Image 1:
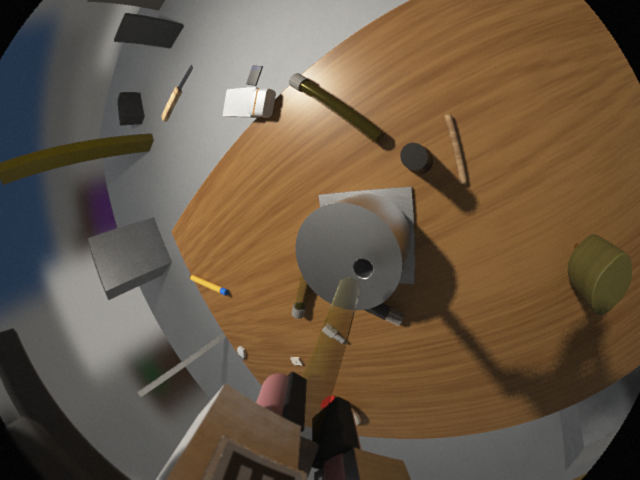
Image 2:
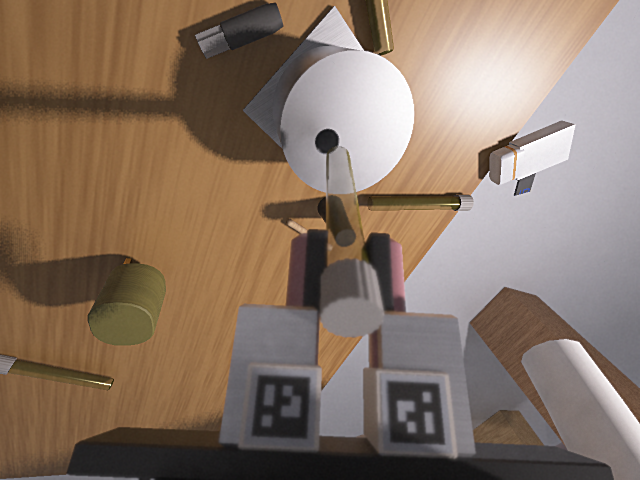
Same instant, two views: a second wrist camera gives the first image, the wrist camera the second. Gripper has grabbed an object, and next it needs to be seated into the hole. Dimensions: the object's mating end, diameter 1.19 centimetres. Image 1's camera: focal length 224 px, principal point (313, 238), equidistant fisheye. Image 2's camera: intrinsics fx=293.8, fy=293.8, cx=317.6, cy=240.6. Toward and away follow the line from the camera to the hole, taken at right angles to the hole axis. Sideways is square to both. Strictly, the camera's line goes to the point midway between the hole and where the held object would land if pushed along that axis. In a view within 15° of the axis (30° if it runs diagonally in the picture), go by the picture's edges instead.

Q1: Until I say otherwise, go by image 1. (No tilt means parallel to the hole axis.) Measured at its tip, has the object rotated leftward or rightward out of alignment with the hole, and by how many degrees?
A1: Leftward, 13°
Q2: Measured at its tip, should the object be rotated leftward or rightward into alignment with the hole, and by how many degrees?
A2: Rightward, 13°
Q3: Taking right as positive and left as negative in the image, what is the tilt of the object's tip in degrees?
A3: -13°
